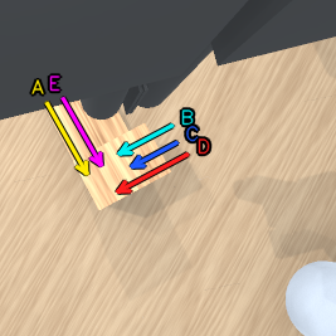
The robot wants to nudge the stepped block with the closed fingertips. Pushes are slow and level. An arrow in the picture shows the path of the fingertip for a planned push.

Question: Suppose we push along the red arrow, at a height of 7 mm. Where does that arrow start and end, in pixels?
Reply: From [187, 154] to [118, 191]

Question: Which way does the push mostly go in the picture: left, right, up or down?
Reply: left

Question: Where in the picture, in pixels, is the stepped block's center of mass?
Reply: [109, 156]

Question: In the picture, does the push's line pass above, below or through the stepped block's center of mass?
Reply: Below it

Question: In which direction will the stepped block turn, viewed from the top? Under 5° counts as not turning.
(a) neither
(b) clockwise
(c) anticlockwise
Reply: b
